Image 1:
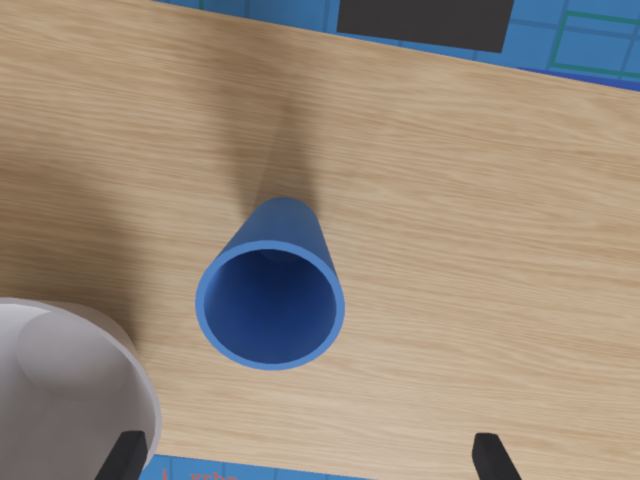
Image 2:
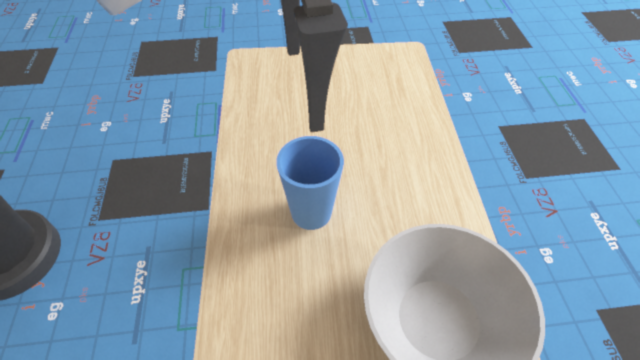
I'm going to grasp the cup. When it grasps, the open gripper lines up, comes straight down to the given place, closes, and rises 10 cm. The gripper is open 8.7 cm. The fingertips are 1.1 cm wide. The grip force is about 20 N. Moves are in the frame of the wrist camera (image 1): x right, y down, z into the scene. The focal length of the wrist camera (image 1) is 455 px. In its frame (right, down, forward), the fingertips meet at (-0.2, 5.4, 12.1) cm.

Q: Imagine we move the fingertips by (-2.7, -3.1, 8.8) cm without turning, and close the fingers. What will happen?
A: It's held firmly, and lifts cleanly.

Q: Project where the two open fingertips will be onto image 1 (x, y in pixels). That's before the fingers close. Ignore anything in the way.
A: (160, 290) and (350, 292)

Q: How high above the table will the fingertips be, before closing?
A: 6.2 cm

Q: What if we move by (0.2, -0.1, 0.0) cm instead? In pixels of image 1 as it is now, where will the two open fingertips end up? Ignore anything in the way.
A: (152, 438) and (479, 440)

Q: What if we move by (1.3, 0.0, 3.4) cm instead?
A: (223, 397) and (478, 398)

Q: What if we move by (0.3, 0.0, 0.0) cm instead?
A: (156, 442) and (483, 444)

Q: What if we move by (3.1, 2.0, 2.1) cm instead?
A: (273, 475) and (550, 476)

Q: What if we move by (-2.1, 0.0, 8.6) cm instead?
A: (172, 358) and (363, 359)

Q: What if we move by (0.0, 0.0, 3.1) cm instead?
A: (181, 401) and (442, 403)
